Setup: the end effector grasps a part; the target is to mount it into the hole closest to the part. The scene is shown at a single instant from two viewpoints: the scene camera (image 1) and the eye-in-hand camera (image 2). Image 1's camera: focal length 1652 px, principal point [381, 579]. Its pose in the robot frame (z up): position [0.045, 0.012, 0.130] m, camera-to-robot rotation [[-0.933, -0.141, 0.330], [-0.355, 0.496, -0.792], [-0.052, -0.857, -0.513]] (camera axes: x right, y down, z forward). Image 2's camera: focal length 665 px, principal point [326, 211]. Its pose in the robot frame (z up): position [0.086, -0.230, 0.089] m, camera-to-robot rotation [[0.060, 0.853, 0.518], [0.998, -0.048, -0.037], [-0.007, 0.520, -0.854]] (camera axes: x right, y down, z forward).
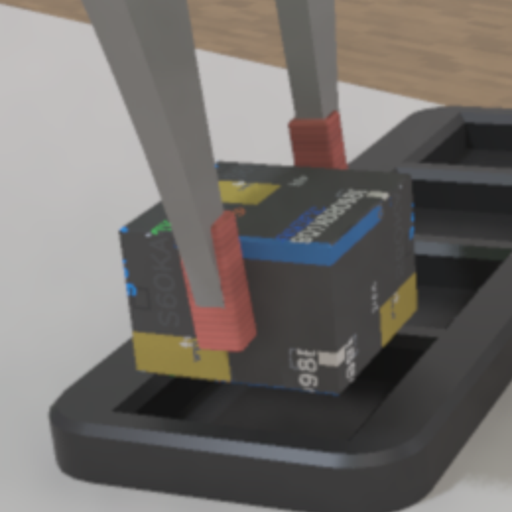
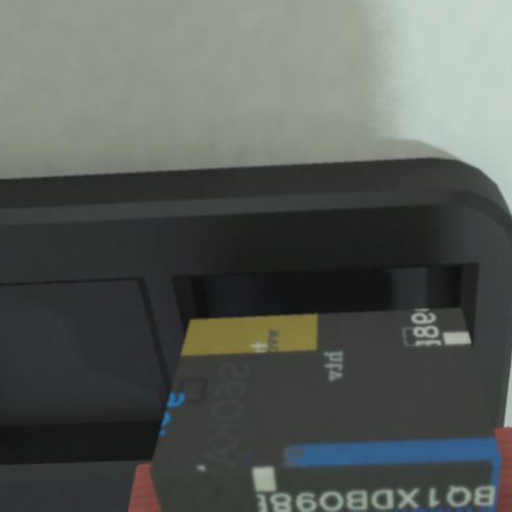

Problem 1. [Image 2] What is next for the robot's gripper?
It's lined up and straight, so guide it straight in.

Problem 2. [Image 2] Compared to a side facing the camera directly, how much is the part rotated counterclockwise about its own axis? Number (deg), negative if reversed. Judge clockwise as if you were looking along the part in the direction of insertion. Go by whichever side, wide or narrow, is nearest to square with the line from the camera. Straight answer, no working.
3
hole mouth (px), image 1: [280, 373]
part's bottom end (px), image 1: [281, 341]
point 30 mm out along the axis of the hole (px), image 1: [265, 210]
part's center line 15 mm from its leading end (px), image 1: [274, 260]
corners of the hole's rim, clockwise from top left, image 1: [126, 408], [226, 320], [425, 340], [343, 434]
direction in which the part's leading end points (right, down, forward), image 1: [0.05, 0.85, 0.52]
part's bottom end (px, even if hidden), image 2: [332, 406]
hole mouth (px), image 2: [332, 380]
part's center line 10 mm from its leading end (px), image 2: [332, 461]
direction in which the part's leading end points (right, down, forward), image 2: [0.00, -0.52, 0.86]
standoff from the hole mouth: 0.62 cm
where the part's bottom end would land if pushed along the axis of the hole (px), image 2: [332, 377]
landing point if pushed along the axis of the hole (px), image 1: [284, 373]

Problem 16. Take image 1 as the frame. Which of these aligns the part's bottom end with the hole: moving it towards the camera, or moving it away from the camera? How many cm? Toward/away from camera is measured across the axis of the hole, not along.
away, 0.04 cm
